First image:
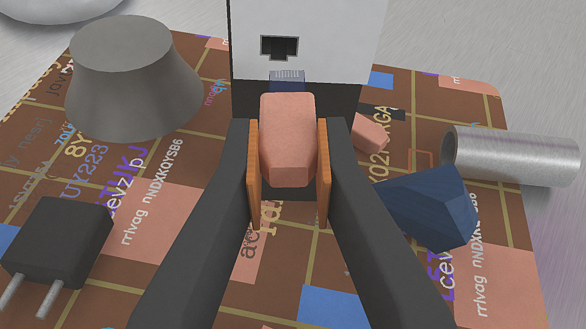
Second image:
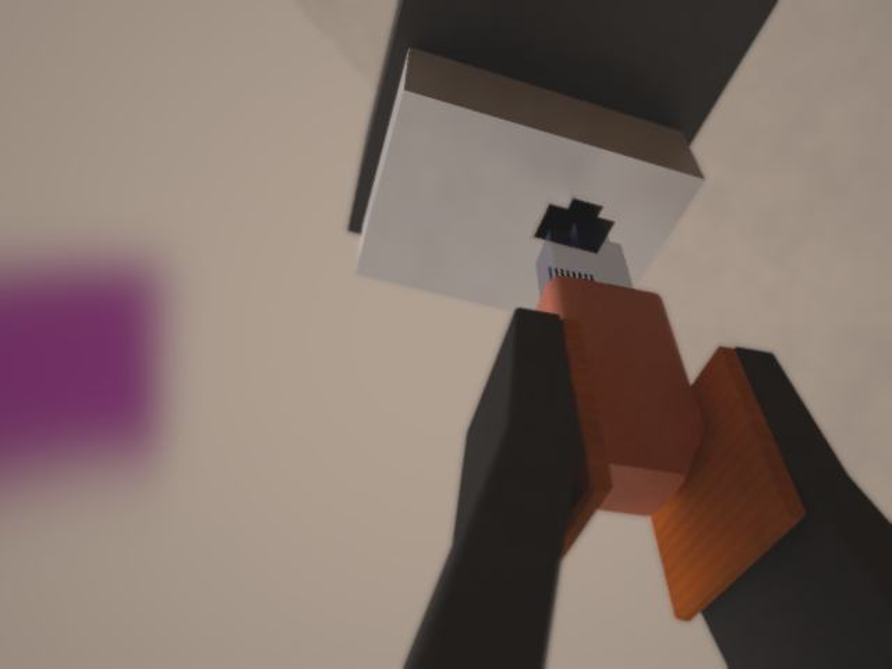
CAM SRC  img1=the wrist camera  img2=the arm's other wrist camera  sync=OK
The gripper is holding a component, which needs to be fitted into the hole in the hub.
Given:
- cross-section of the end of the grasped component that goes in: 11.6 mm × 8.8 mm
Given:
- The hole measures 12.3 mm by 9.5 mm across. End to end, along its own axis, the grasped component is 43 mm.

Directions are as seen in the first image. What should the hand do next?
Turn the component 4° clockwise, as seen from its rear end. Shift the component 0.26 cm to the left and 0.40 cm toward the viewer. Then slide it straight in.
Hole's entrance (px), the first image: [279, 46]
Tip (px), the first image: [287, 77]
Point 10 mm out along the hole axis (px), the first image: [279, 63]
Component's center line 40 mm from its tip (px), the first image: [288, 169]
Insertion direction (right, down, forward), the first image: [-0.02, -0.76, 0.65]
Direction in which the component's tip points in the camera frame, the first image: [-0.02, -0.76, 0.65]
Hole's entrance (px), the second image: [573, 229]
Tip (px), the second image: [577, 252]
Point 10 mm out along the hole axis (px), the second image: [581, 265]
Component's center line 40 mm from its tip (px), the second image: [621, 468]
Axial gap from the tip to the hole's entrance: 1.26 cm
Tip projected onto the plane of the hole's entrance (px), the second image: [568, 207]
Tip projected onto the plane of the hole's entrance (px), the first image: [286, 55]
